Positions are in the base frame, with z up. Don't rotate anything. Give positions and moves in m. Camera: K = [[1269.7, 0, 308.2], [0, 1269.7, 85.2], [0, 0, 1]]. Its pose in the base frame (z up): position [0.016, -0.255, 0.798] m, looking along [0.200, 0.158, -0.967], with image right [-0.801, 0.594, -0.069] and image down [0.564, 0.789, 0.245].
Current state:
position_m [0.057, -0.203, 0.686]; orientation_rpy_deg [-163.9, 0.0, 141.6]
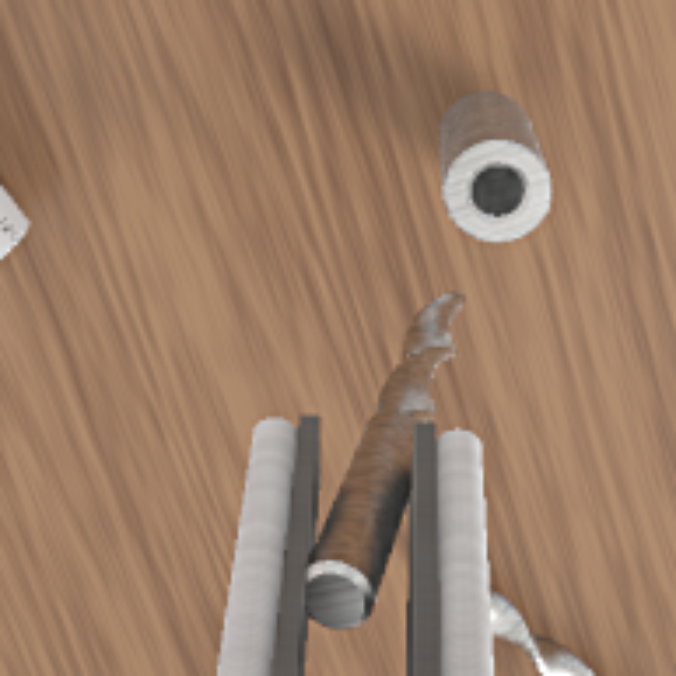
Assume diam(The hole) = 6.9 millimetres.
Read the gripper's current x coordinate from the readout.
0.057
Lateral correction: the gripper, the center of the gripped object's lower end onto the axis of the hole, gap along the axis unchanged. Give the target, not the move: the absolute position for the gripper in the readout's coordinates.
[0.042, -0.212, 0.686]
